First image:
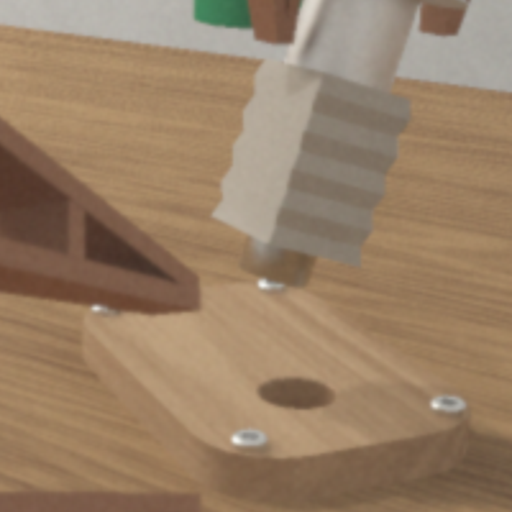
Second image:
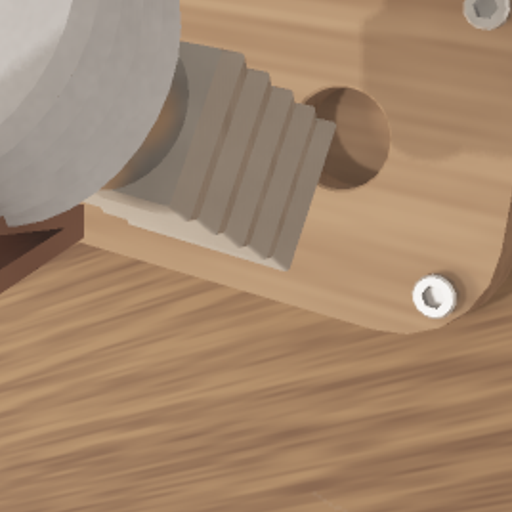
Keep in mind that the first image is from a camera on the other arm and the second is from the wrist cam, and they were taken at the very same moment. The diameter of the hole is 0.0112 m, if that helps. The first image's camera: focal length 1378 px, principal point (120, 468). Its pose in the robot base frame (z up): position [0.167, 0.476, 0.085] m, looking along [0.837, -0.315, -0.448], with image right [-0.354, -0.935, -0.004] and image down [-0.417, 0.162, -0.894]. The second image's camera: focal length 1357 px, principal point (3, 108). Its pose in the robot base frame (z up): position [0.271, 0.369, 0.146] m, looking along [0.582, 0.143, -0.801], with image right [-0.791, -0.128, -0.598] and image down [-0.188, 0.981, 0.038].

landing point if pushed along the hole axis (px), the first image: (266, 393)
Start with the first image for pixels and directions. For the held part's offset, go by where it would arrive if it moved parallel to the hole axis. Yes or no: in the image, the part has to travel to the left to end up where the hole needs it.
No
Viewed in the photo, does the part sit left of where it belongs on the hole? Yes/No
Yes
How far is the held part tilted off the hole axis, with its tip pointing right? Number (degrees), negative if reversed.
-15
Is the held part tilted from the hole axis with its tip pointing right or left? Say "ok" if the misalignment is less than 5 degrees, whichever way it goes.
left
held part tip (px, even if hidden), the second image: (251, 188)
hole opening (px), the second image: (339, 138)
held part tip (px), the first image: (272, 277)
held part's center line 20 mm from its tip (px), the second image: (153, 131)
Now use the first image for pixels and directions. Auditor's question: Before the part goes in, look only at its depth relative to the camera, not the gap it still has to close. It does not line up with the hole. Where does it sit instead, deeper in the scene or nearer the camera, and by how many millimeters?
Nearer the camera, 1 mm
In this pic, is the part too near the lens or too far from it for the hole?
Too near
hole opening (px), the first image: (297, 392)
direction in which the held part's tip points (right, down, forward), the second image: [0.57, 0.29, 0.77]
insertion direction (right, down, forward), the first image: [0.00, 0.89, 0.45]
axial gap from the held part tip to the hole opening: 17 mm
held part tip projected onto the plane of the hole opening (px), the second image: (322, 175)
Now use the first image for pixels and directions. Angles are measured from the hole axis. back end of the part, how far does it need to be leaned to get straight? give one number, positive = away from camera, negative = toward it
-12°
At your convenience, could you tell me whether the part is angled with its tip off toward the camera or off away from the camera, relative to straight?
Toward
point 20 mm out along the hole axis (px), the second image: (256, 149)
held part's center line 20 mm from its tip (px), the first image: (318, 133)
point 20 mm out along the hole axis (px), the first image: (305, 257)
